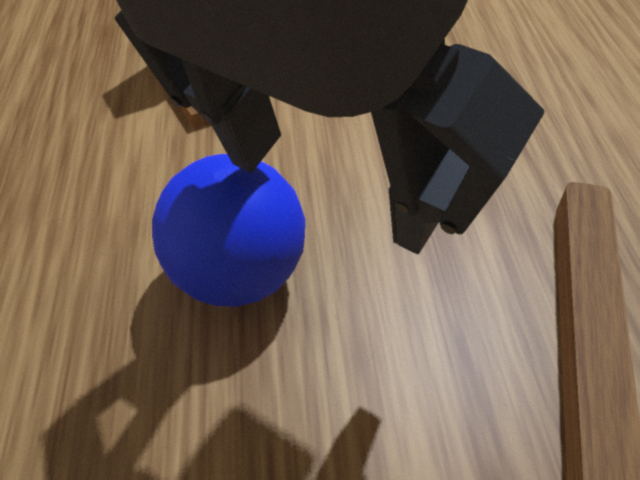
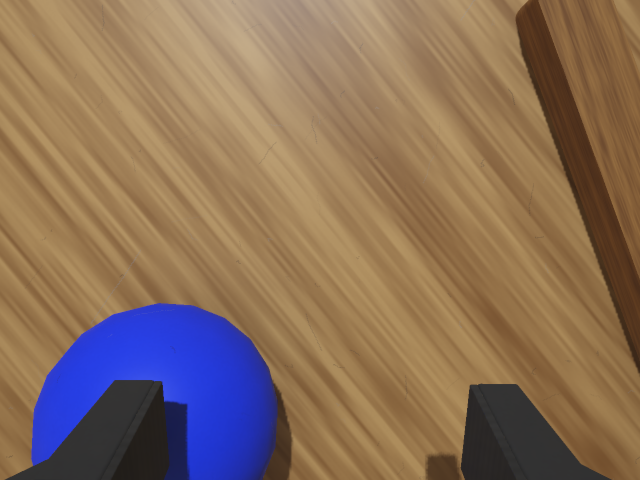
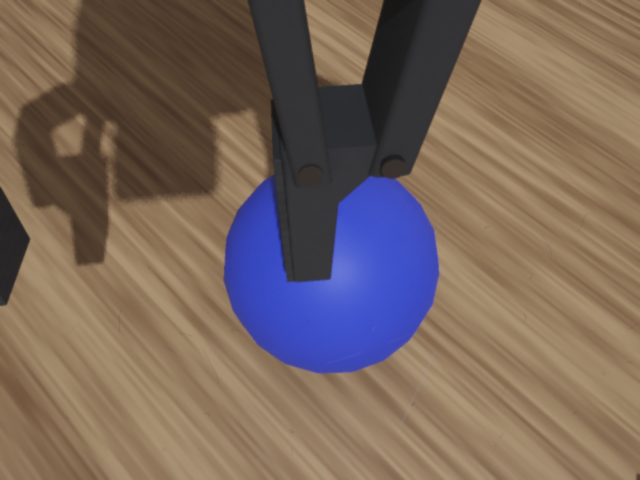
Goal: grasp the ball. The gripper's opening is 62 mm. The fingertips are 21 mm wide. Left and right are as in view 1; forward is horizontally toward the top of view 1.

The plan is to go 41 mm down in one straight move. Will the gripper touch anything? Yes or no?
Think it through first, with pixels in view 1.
Path of the gripper's tip: (333, 185) to (332, 255)
Height above the table: 72 mm to 30 mm
After 4 mm, a finger hits the ball at (233, 172).
Answer: Yes
